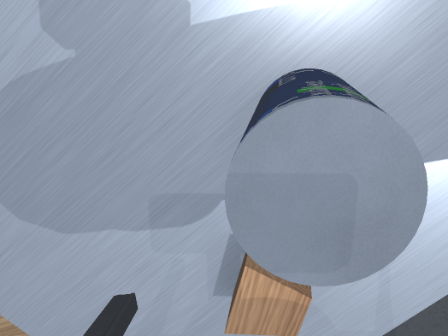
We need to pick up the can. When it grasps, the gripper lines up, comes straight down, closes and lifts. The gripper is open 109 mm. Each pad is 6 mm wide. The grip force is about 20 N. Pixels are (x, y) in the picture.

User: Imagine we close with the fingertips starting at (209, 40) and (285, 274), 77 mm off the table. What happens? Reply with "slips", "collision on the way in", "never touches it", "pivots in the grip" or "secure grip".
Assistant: slips
